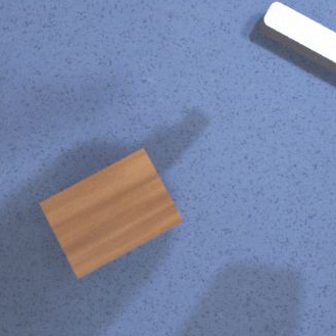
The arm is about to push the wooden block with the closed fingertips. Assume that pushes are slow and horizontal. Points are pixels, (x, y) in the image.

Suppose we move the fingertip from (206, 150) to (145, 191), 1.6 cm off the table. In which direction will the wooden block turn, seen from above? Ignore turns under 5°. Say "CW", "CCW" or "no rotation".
no rotation
